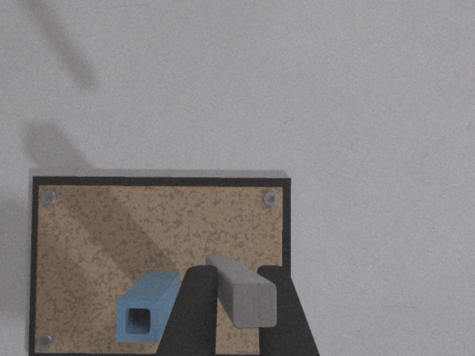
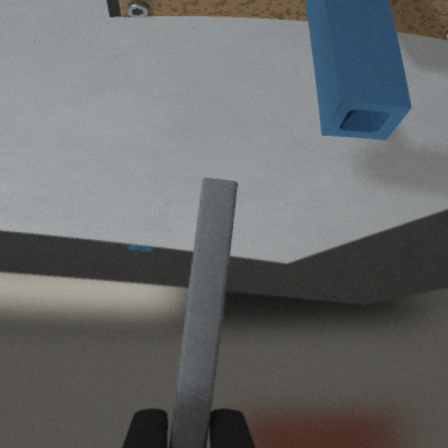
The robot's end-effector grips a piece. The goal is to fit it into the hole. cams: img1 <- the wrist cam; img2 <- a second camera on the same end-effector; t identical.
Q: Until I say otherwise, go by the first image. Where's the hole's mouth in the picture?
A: (137,321)
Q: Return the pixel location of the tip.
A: (217,267)
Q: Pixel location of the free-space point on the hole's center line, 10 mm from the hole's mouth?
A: (130,329)
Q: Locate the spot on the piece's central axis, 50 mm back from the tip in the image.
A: (236,286)
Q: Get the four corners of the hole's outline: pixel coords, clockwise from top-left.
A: (125,308), (150,308), (149,334), (124,333)
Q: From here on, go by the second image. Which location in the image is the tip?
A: (219,184)
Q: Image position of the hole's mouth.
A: (365,121)
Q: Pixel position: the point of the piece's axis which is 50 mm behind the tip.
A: (189,428)
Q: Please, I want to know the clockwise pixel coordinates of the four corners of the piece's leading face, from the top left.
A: (202,176), (238,181), (235,192), (201,188)
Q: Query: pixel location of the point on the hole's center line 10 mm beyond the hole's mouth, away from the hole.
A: (371,170)
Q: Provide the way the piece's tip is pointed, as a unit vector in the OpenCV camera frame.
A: [0.12, -0.99, 0.08]
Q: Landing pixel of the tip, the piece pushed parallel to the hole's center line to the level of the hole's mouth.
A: (219,157)
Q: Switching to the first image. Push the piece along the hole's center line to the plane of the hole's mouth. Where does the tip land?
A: (217,264)
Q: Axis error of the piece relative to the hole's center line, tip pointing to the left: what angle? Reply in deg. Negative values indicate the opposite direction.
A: 7
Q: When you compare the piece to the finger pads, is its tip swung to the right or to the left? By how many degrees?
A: left, 7°
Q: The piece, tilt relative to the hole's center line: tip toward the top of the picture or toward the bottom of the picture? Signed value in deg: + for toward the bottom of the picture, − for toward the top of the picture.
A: 3
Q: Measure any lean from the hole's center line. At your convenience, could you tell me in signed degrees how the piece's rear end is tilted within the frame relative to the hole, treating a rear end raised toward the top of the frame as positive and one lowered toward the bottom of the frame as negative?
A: +3°
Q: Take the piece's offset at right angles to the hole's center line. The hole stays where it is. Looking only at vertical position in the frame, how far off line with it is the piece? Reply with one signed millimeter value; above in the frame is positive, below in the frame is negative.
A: +18.4 mm
